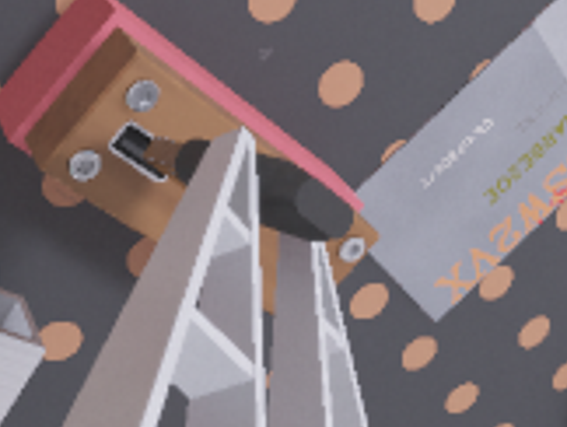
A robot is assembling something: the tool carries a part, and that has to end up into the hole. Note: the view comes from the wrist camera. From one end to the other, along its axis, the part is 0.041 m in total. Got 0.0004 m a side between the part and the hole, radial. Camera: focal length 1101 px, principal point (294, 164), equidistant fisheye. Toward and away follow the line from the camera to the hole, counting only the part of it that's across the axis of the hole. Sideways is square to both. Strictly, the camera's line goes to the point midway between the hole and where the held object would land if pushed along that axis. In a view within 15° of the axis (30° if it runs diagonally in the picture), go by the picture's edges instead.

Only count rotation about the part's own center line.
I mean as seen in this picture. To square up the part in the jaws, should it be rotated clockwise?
Yes
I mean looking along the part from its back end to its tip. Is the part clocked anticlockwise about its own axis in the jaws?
Yes
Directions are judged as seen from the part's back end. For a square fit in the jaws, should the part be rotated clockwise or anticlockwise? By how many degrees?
9° clockwise
